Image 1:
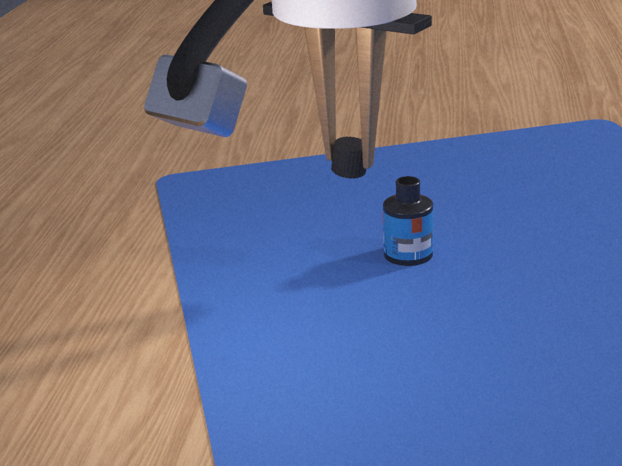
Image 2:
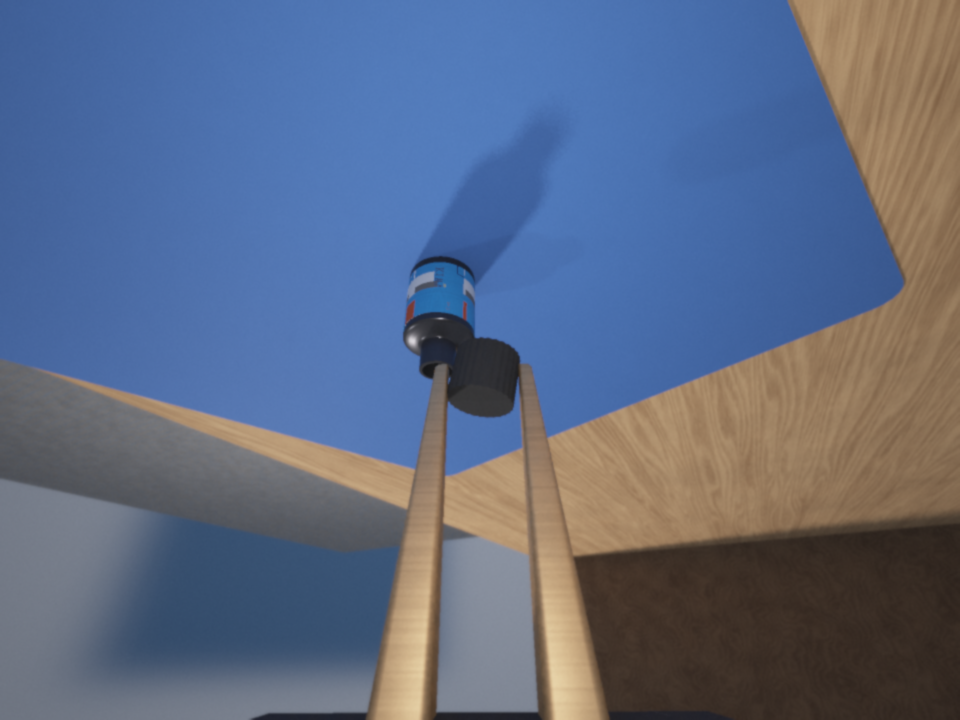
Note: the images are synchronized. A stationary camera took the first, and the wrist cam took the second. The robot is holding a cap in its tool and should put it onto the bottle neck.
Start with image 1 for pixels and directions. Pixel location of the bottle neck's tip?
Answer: (407, 180)
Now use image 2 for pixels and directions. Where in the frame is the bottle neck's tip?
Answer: (437, 371)
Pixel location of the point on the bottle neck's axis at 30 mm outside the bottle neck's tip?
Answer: (433, 439)
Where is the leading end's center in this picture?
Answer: (488, 356)
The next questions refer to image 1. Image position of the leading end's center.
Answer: (348, 170)
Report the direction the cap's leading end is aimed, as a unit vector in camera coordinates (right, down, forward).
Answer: [-0.10, 0.84, 0.53]
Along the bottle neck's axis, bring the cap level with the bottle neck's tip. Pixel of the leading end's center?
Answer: (349, 194)
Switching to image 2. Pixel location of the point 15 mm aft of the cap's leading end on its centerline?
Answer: (480, 396)
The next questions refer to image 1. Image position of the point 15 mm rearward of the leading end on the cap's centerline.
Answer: (351, 147)
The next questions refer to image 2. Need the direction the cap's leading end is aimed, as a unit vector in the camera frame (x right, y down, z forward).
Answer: [0.17, -0.83, 0.53]
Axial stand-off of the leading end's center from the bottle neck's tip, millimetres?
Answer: 15.7 mm
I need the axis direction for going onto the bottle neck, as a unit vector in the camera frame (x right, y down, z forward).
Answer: [-0.01, -0.83, 0.55]
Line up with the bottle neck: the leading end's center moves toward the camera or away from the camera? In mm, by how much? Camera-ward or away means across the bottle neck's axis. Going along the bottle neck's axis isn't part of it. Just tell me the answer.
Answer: Away, 35.1 mm
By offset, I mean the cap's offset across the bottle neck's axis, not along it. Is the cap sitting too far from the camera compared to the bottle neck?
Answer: No
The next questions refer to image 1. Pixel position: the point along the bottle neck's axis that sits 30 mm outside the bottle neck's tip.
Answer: (407, 135)
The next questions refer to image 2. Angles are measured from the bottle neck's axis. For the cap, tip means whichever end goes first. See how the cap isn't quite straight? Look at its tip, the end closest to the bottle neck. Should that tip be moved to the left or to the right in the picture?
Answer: Left
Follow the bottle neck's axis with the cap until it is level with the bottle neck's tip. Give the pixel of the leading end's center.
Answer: (487, 318)
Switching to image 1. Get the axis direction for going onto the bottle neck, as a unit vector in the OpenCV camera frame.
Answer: [0.05, 0.89, 0.45]
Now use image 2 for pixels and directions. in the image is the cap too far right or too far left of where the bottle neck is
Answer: too far right
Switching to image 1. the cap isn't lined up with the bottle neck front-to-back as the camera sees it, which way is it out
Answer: forward, toward the camera
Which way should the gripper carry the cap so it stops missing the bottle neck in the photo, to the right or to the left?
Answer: It should carry it to the right.
